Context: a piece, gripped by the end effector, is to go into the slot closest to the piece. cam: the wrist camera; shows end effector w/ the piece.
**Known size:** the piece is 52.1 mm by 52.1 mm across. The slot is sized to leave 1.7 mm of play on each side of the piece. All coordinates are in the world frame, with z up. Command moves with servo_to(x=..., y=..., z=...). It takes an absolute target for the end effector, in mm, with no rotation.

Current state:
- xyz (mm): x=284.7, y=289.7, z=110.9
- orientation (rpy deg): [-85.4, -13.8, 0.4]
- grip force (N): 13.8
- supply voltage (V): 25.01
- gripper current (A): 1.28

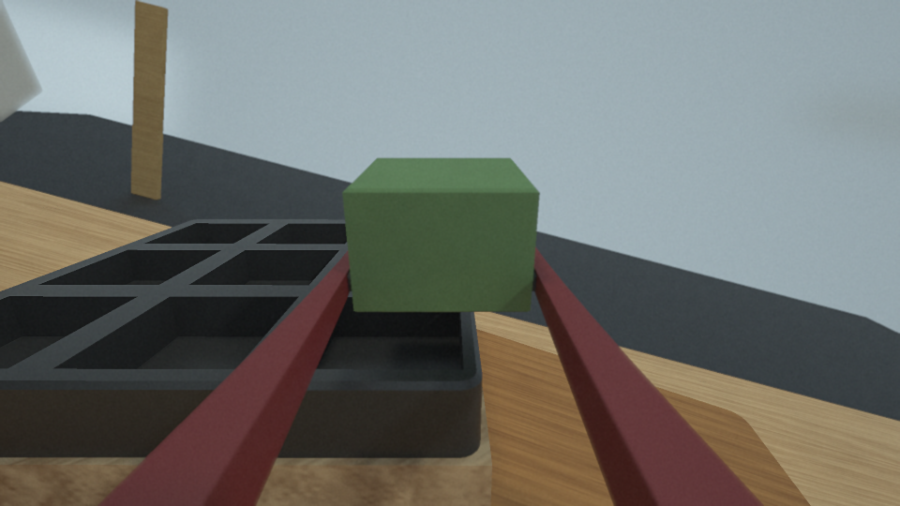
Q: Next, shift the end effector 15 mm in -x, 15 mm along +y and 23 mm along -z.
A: servo_to(x=269.7, y=304.7, z=87.9)
